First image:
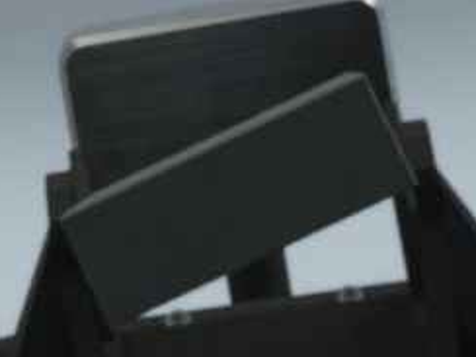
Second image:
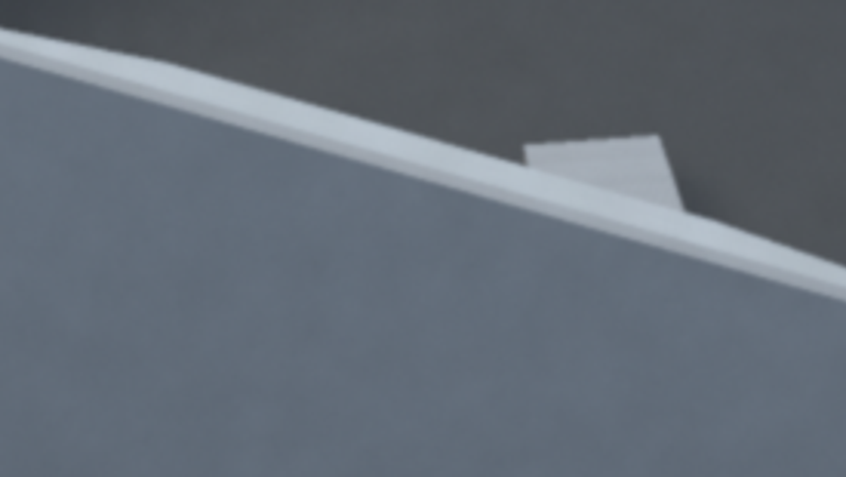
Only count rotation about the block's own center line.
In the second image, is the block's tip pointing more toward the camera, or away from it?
Away
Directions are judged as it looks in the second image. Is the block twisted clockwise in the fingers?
Yes
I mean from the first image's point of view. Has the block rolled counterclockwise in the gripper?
Yes
